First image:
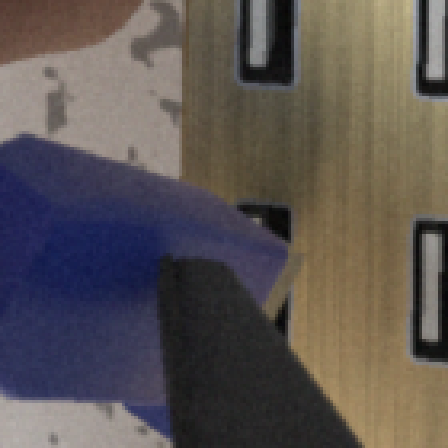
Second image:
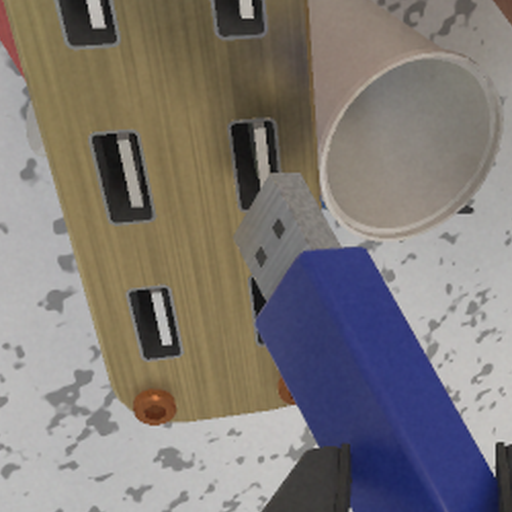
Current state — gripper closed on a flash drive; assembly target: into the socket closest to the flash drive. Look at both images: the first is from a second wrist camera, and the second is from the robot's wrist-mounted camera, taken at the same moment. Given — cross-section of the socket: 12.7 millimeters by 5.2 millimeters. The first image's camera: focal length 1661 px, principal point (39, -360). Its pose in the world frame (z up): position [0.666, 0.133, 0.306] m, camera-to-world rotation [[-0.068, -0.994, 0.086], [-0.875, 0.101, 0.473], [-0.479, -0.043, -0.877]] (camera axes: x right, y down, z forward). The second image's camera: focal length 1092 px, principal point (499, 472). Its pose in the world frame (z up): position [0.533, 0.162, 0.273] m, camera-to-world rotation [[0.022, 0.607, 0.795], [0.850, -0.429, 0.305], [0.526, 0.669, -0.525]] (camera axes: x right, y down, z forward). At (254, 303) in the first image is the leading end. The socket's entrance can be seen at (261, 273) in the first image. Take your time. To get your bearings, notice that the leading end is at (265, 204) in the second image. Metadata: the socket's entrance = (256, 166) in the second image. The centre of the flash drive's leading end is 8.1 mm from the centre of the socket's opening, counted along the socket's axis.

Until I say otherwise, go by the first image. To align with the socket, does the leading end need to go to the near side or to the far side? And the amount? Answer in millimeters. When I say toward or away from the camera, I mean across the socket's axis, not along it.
0 mm

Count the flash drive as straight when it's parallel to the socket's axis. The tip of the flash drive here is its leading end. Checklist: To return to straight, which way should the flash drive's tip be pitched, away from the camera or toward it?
The tip should be pitched 17° toward the camera.

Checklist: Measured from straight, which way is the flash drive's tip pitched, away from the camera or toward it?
The tip is pitched 17° away from the camera.

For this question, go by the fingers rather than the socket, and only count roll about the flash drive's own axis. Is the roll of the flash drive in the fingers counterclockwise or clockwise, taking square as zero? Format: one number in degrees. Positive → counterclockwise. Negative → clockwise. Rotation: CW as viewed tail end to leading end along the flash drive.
-34

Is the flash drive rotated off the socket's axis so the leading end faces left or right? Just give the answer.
Right

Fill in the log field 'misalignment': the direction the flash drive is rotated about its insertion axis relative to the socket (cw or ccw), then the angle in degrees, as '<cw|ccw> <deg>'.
cw 25

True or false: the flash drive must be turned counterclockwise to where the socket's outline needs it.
True
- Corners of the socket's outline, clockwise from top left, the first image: (235, 201), (291, 207), (288, 345), (232, 339)
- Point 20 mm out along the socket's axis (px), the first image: (242, 355)
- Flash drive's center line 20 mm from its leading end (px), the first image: (166, 288)
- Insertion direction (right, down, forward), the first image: [0.21, 0.04, 0.98]
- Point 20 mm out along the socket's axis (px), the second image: (278, 266)
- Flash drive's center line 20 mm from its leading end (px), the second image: (338, 338)
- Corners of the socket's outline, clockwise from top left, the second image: (230, 123), (273, 120), (281, 206), (241, 210)
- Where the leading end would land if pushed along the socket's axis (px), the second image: (256, 166)
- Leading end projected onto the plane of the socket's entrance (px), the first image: (261, 273)

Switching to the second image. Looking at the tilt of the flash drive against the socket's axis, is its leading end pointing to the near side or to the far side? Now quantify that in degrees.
22 degrees to the near side

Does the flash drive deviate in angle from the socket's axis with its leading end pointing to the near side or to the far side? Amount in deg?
22 degrees to the near side
